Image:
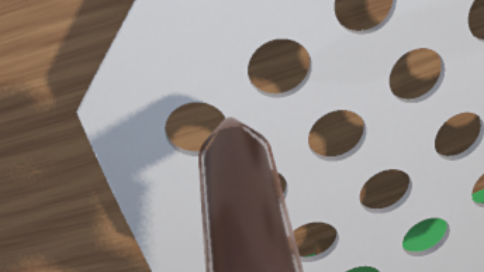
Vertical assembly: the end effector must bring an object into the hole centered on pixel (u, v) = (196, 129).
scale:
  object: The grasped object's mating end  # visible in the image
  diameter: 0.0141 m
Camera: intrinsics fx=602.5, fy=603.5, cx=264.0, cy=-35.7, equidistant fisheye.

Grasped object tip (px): [230, 124]
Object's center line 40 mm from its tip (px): [251, 255]
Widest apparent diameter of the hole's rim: 64 px
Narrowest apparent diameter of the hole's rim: 54 px
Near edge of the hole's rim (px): [192, 102]
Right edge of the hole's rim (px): [228, 125]
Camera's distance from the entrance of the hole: 14.3 cm
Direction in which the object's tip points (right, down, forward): [-0.13, -0.27, 0.95]
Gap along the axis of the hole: 14 mm
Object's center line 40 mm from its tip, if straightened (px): [258, 253]
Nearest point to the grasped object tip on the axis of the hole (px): [200, 162]
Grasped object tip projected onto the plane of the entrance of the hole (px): [224, 93]
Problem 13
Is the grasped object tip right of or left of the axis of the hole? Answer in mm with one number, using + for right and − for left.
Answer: 8
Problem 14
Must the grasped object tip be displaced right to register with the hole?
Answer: No
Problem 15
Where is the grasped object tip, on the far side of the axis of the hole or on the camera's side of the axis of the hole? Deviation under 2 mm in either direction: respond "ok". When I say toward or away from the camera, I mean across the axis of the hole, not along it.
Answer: Camera's side
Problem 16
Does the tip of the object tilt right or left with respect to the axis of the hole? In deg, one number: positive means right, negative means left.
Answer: 2
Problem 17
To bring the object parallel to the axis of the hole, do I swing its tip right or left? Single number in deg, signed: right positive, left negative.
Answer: -2
